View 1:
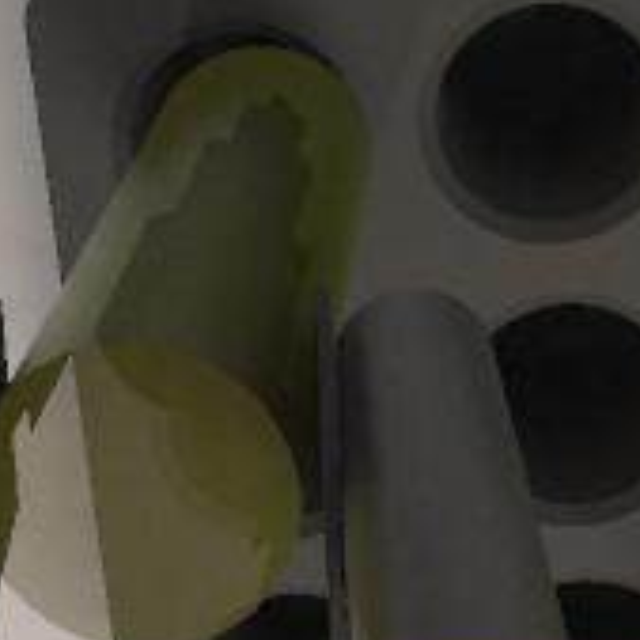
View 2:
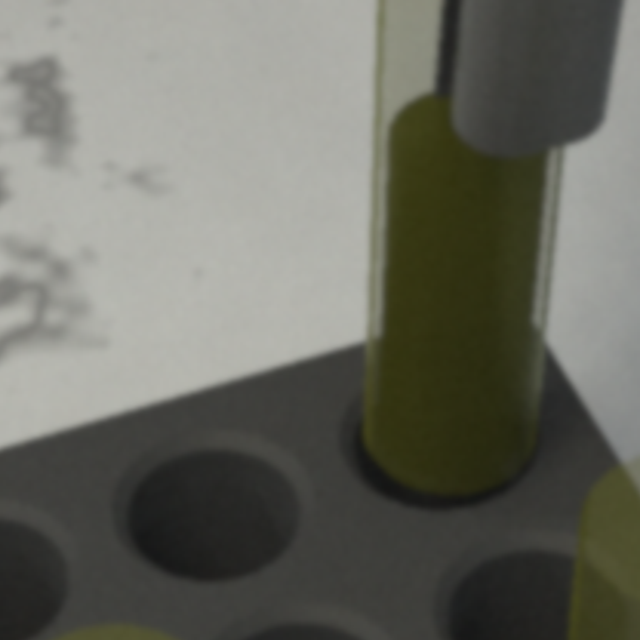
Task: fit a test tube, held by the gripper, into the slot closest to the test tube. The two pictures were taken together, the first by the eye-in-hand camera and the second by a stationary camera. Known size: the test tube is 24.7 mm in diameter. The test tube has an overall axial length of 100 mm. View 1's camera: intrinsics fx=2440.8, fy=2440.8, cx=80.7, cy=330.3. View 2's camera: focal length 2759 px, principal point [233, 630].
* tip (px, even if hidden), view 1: [263, 152]
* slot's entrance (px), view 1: [236, 145]
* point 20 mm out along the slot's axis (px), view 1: [214, 196]
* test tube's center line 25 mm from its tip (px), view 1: [240, 215]
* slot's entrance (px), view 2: [439, 436]
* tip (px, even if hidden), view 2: [449, 434]
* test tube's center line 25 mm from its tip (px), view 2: [457, 310]
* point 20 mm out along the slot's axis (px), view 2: [442, 339]
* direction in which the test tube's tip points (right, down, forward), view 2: [0.02, 0.62, 0.78]
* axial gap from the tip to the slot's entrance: 4.0 mm
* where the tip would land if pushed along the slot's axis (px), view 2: [448, 453]
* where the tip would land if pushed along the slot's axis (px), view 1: [267, 142]

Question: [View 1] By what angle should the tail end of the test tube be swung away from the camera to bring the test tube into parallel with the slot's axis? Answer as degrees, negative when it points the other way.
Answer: +1

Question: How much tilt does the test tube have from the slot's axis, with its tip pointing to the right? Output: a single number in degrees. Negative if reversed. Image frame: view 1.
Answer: 0

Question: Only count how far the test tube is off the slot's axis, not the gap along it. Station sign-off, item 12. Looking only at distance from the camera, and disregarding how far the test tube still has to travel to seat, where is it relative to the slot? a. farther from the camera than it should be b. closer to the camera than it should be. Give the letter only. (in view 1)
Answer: b
